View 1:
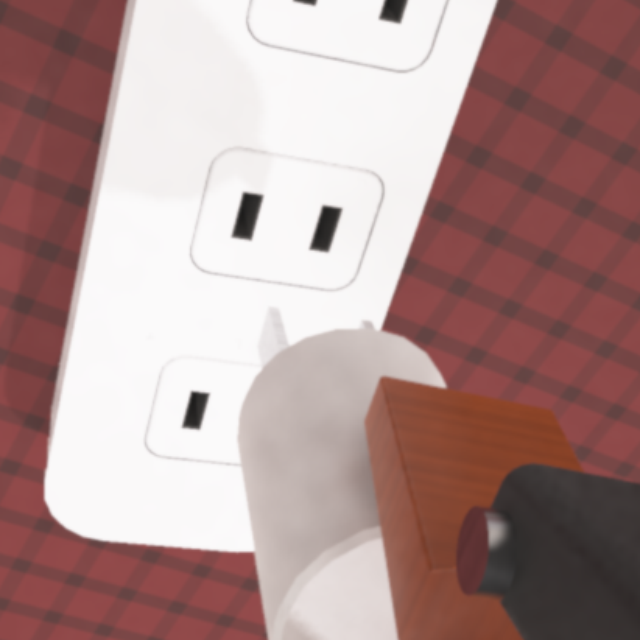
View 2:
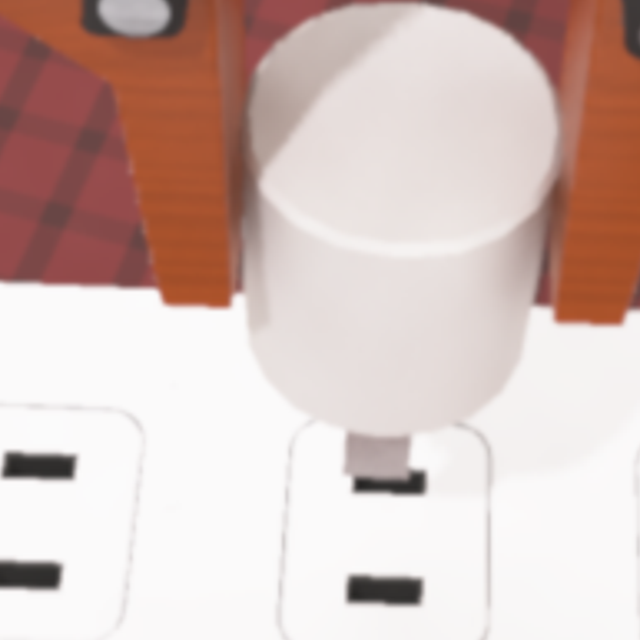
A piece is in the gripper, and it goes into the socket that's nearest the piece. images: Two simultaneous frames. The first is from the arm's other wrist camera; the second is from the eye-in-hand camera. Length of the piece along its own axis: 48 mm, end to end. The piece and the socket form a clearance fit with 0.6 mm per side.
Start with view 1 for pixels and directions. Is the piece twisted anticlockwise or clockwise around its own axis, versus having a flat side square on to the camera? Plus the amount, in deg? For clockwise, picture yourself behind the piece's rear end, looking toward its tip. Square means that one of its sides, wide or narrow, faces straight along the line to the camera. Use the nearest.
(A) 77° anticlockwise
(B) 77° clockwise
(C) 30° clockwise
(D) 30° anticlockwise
C
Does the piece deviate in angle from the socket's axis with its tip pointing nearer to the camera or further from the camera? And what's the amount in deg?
Further, 1°
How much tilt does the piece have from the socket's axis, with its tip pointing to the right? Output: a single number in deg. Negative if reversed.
-1
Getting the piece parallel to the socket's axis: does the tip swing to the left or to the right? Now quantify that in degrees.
Right, 1°
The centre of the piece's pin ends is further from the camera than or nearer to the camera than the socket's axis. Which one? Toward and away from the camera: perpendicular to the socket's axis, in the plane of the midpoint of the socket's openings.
Further
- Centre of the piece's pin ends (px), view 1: [314, 332]
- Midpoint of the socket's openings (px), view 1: [286, 222]
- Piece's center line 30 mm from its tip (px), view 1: [363, 489]
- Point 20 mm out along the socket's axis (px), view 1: [307, 291]
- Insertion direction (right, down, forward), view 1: [-0.12, -0.47, 0.87]
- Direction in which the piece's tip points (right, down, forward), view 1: [-0.12, -0.45, 0.88]
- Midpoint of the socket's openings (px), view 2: [386, 534]
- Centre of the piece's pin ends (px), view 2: [377, 412]
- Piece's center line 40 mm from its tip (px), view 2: [398, 179]
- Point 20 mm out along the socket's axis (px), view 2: [390, 449]
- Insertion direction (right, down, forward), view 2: [-0.03, 0.55, 0.84]
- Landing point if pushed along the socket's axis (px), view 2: [373, 533]
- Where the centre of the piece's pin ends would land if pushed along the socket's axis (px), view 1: [284, 230]
